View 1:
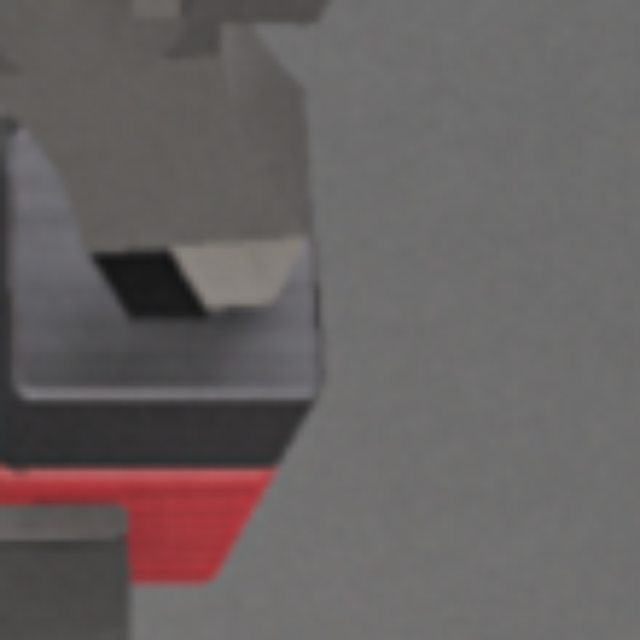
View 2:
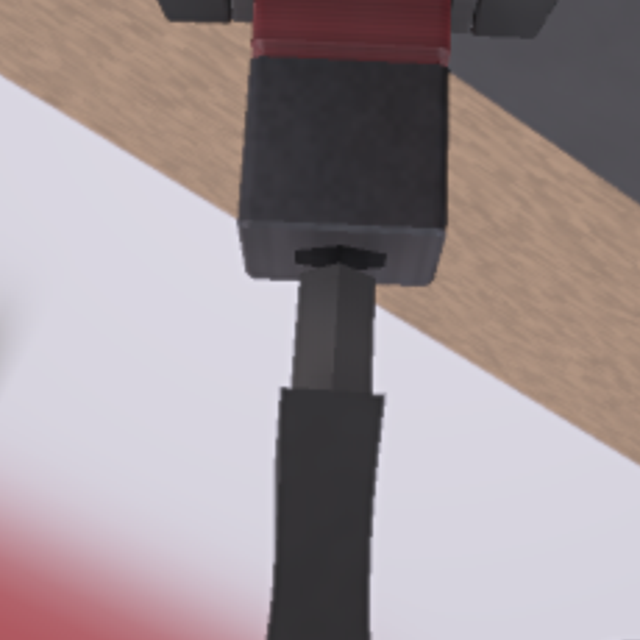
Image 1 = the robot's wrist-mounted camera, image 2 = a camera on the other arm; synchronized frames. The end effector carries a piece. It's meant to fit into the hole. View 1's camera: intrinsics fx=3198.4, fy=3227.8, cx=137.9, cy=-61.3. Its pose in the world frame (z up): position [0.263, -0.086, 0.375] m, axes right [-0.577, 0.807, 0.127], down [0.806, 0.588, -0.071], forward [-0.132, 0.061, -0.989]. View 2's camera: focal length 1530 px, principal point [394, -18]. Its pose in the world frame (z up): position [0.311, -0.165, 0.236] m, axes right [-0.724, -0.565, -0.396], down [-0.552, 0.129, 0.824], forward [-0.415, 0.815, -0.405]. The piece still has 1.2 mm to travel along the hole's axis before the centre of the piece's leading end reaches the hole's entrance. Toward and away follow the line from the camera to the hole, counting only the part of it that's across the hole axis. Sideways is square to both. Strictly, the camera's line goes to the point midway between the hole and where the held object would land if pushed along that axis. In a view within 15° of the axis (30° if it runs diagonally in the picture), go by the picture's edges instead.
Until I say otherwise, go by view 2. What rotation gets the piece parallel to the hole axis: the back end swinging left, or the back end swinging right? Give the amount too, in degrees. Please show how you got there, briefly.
Leading end at [336, 286]
20 mm back along its center line: [322, 534]
If it were straight, that would be at [323, 558]
The difference has a component of 2.2 px left
At about 14.09 px/mm, that's 2.2 / 14.09 = 0.2 mm
Its back end leans asin(0.2 / 20) = 1° that way, so its leading end points right
Answer: right, 1 deg
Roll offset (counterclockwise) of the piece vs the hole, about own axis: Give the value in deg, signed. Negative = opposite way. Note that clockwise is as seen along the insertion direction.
-2
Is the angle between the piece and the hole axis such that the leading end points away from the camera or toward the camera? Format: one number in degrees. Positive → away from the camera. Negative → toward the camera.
19
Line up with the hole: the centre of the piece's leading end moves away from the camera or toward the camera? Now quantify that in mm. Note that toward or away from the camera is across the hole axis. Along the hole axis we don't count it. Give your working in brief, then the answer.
View 2: leading end at [336, 286], hole at [340, 258]
View 1: leading end at [240, 252], hole at [165, 256]
Let g be the gap along the axis, d the offset away from view 2's camera, and s the offset to the right in view 2
s ≈ -0.2 mm
In view 2 it looks 2.1 mm out along the axis: 0.97 g + 0.25 d = 2.1
In view 1 it looks 3.6 mm across the axis (right is positive): 0.92 d - 0.38 s = 3.6
Solving: g = 1.2 mm, d = 3.8 mm
Answer: toward, 3.8 mm
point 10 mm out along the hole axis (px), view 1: [191, 186]
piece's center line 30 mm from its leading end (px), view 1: [117, 31]
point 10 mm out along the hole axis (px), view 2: [334, 392]
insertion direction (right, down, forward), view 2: [0.03, -0.91, 0.42]
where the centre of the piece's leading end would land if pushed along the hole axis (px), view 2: [337, 271]
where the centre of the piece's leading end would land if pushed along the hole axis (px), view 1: [236, 260]
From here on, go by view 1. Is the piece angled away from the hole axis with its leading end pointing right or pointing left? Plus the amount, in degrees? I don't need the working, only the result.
right, 17 deg
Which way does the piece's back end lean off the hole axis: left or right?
left
